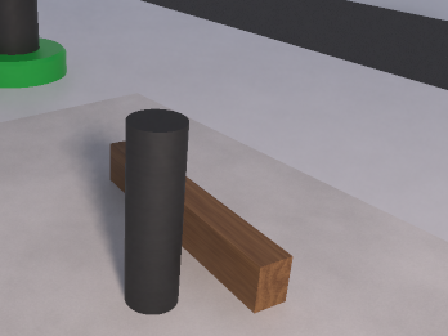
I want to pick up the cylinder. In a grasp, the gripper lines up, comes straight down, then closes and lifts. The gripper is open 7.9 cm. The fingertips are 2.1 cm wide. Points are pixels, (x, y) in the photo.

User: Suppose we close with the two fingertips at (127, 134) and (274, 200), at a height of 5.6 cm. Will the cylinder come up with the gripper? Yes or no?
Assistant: No
